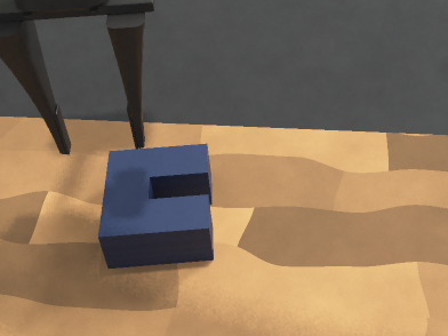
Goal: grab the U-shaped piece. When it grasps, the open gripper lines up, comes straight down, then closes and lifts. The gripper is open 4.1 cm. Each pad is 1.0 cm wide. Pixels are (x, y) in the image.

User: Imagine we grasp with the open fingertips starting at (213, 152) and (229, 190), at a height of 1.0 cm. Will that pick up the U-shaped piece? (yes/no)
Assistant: no
